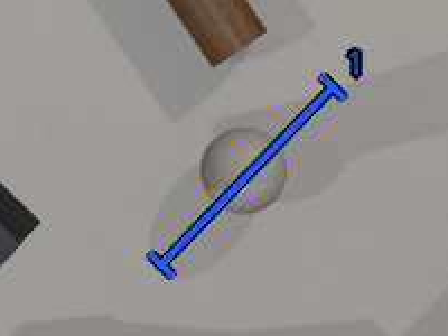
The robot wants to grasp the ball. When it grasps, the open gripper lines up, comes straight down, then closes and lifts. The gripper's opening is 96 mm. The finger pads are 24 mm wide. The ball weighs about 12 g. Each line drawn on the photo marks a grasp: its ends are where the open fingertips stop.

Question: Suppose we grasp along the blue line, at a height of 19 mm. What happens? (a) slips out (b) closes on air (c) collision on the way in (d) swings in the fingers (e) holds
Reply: e
